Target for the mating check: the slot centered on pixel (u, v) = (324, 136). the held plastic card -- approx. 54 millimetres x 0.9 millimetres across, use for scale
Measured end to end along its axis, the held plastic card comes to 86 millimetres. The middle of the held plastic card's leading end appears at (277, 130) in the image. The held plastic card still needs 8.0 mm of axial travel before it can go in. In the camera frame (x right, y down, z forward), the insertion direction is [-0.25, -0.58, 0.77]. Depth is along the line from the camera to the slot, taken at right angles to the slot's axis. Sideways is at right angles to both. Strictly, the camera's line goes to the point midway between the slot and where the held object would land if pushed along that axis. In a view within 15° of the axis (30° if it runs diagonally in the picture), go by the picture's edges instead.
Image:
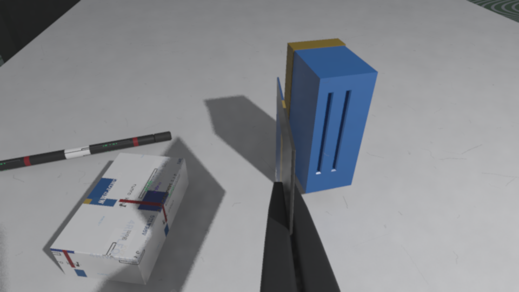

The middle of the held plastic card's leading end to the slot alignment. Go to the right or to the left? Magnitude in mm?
19.4 mm right

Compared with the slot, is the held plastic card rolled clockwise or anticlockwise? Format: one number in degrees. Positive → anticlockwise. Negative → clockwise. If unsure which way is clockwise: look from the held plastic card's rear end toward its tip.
-1

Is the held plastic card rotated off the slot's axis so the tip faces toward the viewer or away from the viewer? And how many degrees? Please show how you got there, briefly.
Tip at (277, 130)
50 mm back along its center line: (282, 178)
If it were straight, that would be at (315, 201)
The difference has a component of 30.4 px toward the viewer
At about 1.77 px/mm, that's 30.4 / 1.77 = 17.2 mm
Its rear end leans asin(17.2 / 50) = 20° that way, so its tip points away from the viewer
Answer: 20 deg away

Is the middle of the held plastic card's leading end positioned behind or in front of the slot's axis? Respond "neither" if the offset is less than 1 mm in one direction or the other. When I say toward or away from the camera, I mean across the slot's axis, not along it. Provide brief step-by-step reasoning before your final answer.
Tip at (277, 130), slot at (324, 136)
Gap along the axis ≈ 8.0 mm
Pushed straight in, it lands at (272, 122)
Its miss has a component of 39.6 px toward the viewer
Scale that way ≈ 1.4 px/mm
Offset = 39.6 / 1.4 = 28.3 mm
Answer: In front

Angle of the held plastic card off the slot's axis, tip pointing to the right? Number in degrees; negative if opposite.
6
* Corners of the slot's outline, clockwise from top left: (328, 94), (332, 94), (320, 172), (317, 172)
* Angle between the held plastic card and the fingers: 7 deg
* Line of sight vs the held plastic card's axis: 20 deg
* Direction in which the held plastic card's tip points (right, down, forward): [0.01, -0.38, 0.92]
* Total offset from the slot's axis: 34.4 mm
